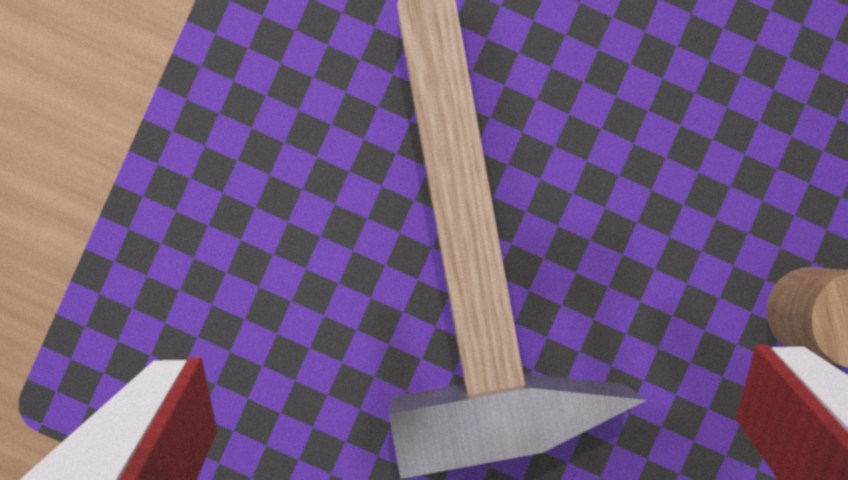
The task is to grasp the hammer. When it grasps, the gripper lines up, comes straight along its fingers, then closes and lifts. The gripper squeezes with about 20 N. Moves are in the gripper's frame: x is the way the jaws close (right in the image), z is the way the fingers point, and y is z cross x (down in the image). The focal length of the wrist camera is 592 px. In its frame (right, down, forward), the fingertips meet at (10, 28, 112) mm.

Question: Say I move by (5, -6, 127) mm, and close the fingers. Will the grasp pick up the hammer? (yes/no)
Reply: no

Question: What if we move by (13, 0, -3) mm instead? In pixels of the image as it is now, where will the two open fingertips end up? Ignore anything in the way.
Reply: (275, 404) and (822, 392)
